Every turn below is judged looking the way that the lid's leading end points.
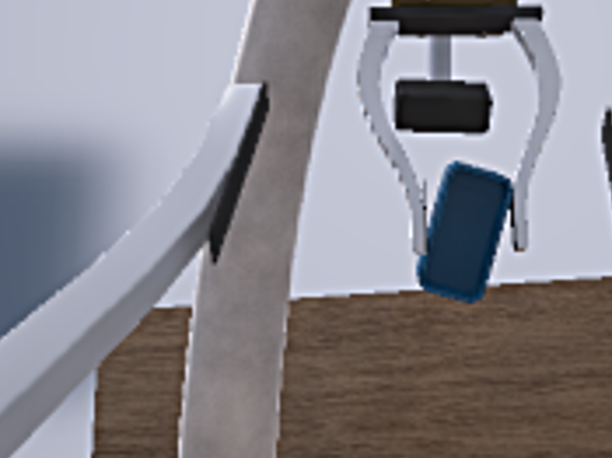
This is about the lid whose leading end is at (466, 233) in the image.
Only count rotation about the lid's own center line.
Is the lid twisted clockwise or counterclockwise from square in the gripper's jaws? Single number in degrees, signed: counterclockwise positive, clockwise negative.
17
